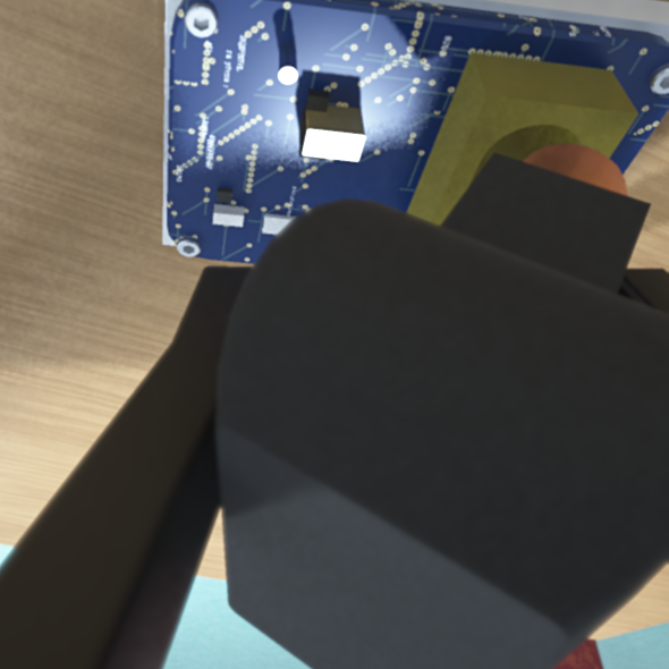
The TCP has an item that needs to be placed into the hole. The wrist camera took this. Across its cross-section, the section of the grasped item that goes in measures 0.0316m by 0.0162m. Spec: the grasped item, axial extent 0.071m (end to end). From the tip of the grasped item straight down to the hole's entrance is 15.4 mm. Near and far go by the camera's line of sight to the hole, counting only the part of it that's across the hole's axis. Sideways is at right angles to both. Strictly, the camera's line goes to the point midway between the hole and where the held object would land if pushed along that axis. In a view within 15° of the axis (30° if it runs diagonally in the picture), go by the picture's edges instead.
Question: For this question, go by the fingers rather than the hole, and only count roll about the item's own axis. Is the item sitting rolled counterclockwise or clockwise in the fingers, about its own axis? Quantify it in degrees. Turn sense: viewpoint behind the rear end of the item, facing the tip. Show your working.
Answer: Across its tip, its midline runs from (507, 208) to (602, 243)
Square in the fingers, that would run from (506, 209) to (603, 242)
So it's rolled about 2° clockwise
Answer: Clockwise, 2°

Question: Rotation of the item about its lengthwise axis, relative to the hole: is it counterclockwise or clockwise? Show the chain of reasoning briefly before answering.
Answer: Across its tip, its midline runs from (507, 208) to (602, 243)
Matched to the hole, that would run from (509, 204) to (599, 248)
So it's rolled about 8° counterclockwise
Answer: Counterclockwise

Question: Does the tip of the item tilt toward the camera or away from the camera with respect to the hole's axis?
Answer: Away

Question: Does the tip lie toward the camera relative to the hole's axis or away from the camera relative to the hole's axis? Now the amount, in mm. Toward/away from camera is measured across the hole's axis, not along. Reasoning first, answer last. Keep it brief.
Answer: Tip at (553, 225), hole at (511, 198)
Gap along the axis ≈ 15.4 mm
Pushed straight in, it lands at (529, 165)
Its miss has a component of 25.1 px toward the camera
Scale that way ≈ 3.9 px/mm
Offset = 25.1 / 3.9 = 6.4 mm
Answer: Toward, 6.4 mm

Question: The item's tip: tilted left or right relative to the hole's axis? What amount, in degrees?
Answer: Right, 25°

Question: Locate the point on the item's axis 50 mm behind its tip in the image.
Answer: (431, 452)

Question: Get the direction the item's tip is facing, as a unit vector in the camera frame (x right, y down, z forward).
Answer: [0.55, -0.58, 0.60]
